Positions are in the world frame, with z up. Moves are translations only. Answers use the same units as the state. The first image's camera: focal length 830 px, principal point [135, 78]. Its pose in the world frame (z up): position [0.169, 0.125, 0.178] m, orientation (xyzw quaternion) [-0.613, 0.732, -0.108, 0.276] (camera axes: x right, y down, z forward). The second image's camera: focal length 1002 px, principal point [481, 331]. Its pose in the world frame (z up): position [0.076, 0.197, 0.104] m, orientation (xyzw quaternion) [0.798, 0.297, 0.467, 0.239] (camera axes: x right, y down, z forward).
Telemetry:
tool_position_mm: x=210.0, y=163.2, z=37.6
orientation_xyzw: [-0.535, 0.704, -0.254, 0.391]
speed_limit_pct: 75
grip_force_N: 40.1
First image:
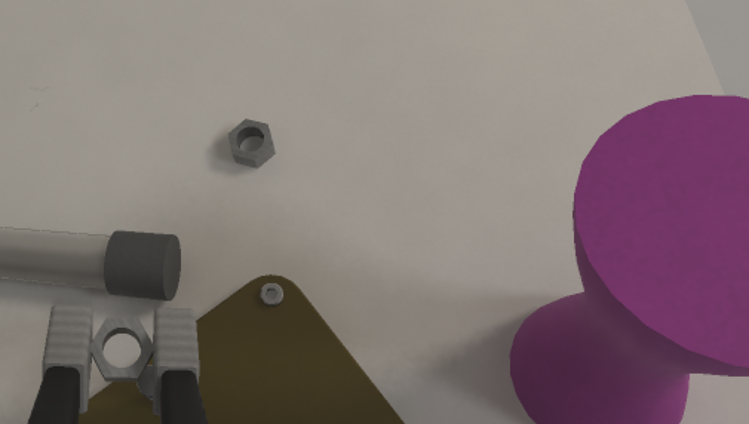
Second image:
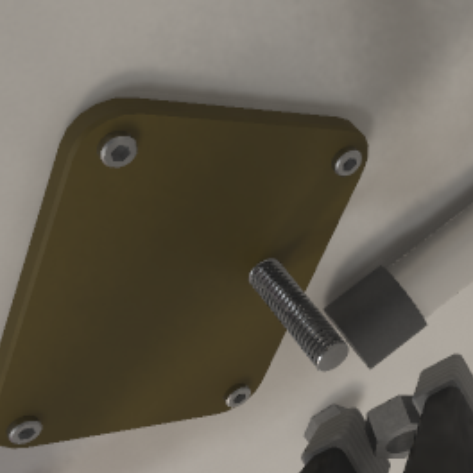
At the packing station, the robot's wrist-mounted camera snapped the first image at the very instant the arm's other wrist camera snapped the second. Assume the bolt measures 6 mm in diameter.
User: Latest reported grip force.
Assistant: 40.1 N
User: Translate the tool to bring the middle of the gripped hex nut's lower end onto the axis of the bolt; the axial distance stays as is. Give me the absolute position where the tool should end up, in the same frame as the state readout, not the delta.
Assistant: x=207.5, y=161.5, z=37.6
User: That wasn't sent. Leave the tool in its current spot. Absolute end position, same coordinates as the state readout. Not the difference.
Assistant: x=210.0, y=163.2, z=37.6
